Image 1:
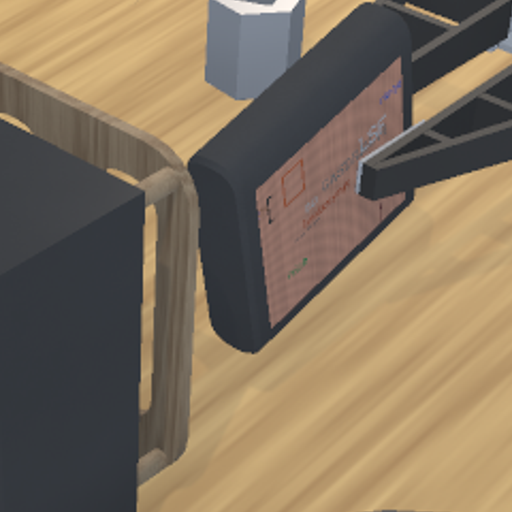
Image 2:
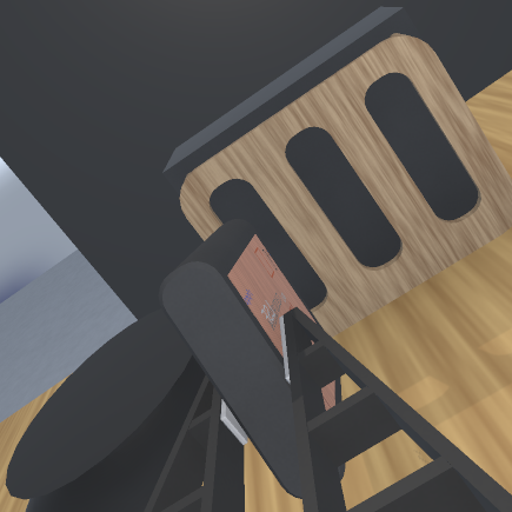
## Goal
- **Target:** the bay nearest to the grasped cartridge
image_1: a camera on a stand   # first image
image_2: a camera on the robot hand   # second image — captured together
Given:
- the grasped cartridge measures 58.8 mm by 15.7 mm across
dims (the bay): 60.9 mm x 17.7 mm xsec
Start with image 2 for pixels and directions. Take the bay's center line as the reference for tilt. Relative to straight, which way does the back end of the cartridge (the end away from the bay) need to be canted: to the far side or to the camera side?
Far side
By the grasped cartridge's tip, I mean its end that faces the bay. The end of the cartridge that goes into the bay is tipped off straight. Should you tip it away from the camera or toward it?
toward
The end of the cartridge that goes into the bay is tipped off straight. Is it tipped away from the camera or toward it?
away
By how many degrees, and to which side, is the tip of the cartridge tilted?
6° to the right
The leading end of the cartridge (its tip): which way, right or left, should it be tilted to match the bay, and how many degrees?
Left, 6°
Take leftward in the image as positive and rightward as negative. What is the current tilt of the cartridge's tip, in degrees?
-6°
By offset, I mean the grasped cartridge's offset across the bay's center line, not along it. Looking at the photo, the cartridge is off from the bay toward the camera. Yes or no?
No
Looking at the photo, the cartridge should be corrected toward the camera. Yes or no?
Yes
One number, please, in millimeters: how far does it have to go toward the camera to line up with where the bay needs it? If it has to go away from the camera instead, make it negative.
+5.3 mm
